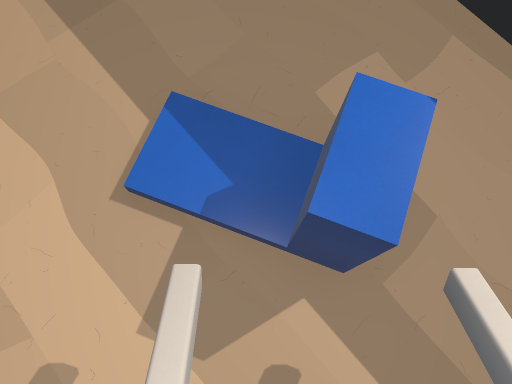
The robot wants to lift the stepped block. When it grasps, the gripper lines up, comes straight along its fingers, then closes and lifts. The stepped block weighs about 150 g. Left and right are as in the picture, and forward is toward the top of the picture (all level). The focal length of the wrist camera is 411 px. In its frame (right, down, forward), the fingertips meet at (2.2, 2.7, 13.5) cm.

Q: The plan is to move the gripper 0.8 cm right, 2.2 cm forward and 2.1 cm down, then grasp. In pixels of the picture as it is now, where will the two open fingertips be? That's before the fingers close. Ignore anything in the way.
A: (228, 221) and (430, 225)

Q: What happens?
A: It's held firmly, and lifts cleanly.
